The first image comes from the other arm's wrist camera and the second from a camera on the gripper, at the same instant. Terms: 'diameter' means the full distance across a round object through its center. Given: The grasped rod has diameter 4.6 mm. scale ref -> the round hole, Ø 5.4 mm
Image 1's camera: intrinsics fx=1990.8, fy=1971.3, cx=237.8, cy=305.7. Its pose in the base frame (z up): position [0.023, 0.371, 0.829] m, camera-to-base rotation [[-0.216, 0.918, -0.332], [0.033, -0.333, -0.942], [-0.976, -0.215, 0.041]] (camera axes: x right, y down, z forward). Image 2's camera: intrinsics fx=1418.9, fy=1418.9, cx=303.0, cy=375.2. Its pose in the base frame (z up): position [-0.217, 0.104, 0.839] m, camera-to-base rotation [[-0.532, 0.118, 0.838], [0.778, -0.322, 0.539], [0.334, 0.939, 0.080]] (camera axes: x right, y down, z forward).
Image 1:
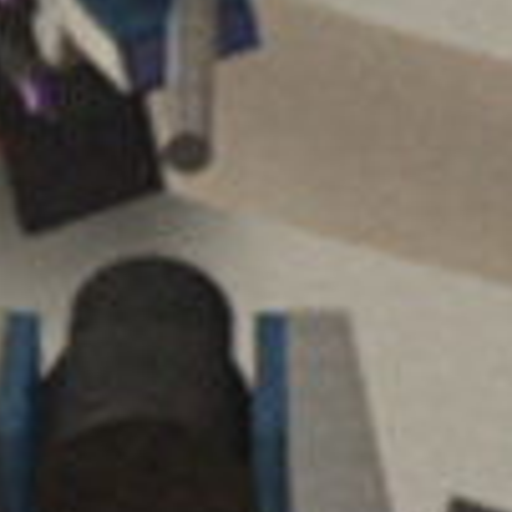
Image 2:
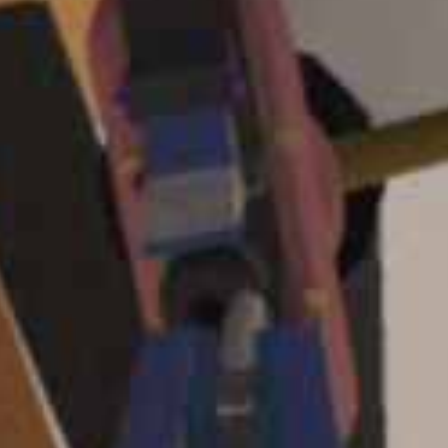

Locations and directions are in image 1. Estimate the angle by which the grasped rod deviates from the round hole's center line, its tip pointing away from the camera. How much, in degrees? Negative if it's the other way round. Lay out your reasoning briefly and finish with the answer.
Tip at (187, 153)
30 mm back along its center line: (193, 10)
If it were straight, that would be at (193, 10)
The difference has a component of 0.0 px away from the camera
At about 8.85 px/mm, that's 0.0 / 8.85 = 0.0 mm
Its rear end leans asin(0.0 / 30) = 0° that way
So: 0
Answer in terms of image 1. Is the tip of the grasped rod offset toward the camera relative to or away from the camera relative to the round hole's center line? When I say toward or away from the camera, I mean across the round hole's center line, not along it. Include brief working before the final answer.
Image 1: tip at (187, 153), round hole at (151, 324)
Image 2: tip at (247, 307), round hole at (207, 311)
Let g be the gap along the axis, d the offset away from image 1's camera, and s the offset to the right in image 1
s ≈ 2.3 mm
In image 1 it looks 15.6 mm out along the axis: 0.57 g - 0.82 d + 0.01 s = 15.6
In image 2 it looks 5.1 mm across the axis (right is positive): -0.85 d - 0.52 s = 5.1
Solving: g = 16.7 mm, d = -7.4 mm
So: toward
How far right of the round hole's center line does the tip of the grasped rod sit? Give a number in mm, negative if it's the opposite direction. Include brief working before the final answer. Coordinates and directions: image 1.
Tip at (187, 153), round hole at (151, 324)
Gap along the axis ≈ 16.8 mm
Pushed straight in, it lands at (183, 252)
Its miss has a component of 27.5 px right
Scale that way ≈ 11.95 px/mm
Offset = 27.5 / 11.95 = 2.3 mm
So: 2.3
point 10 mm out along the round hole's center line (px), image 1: (156, 261)
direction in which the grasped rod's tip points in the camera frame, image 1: [0.00, 0.56, -0.83]
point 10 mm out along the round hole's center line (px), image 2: (203, 325)
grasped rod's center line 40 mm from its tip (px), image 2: (235, 377)
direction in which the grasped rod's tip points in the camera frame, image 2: [-0.01, -0.24, 0.97]
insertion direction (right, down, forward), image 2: [-0.01, -0.24, 0.97]
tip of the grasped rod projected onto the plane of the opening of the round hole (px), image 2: (250, 285)
